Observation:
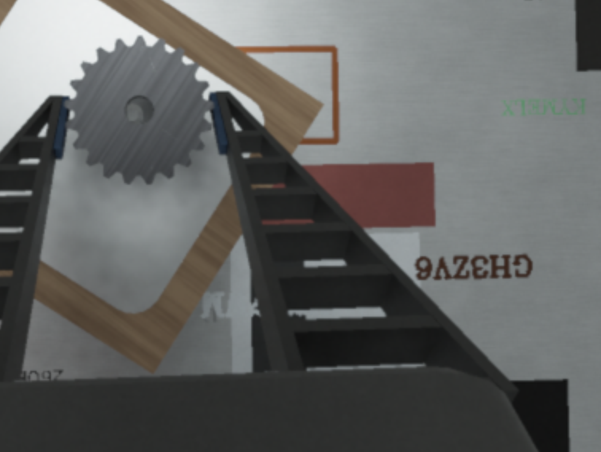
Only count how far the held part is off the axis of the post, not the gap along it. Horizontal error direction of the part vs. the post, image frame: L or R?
R
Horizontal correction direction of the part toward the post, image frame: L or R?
L
